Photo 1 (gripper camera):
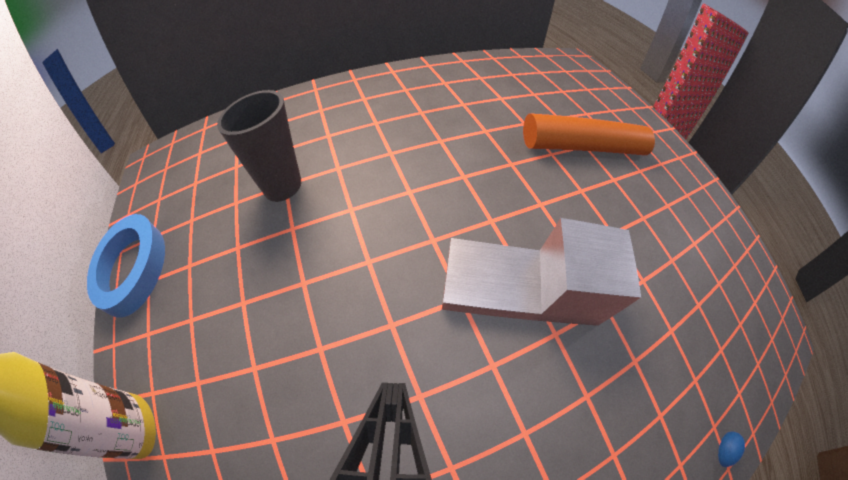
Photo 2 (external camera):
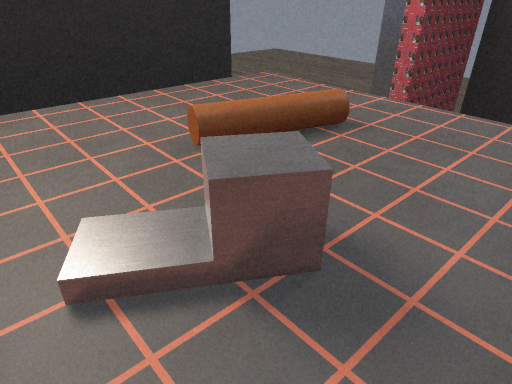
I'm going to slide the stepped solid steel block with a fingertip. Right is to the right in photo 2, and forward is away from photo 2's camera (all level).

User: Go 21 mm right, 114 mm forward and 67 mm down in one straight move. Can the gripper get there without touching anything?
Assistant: No
